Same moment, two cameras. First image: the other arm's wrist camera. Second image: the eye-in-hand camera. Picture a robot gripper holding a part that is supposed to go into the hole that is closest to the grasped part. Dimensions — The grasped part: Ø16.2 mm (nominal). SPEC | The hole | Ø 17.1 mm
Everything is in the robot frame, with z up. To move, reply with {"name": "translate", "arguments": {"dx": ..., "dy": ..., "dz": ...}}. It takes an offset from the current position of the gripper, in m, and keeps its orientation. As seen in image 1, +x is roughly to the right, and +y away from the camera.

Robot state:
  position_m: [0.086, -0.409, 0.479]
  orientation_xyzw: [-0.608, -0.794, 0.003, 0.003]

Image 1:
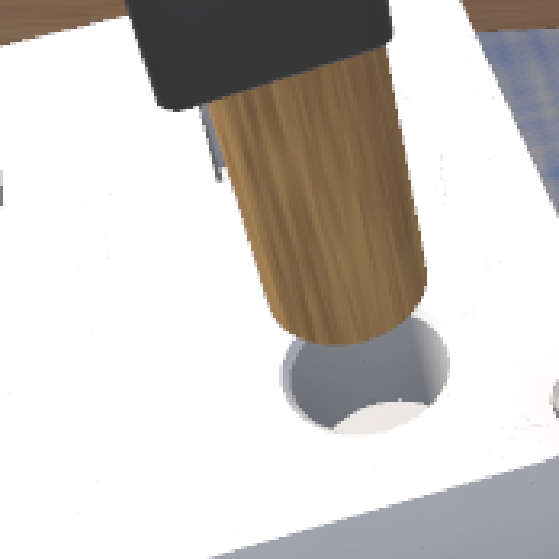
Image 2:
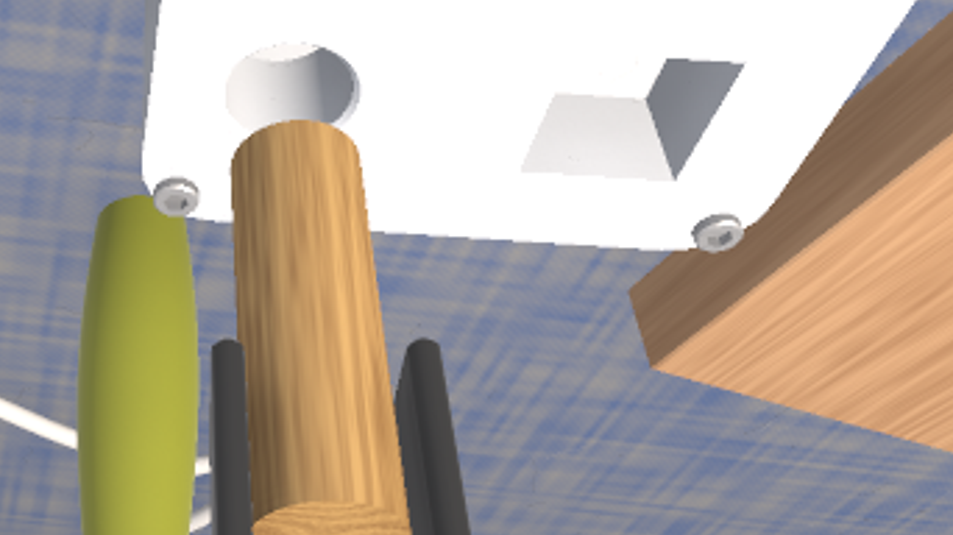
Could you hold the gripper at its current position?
{"name": "translate", "arguments": {"dx": 0.000, "dy": 0.000, "dz": 0.000}}

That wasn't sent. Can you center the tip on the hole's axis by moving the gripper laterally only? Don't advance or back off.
{"name": "translate", "arguments": {"dx": 0.000, "dy": 0.000, "dz": 0.000}}
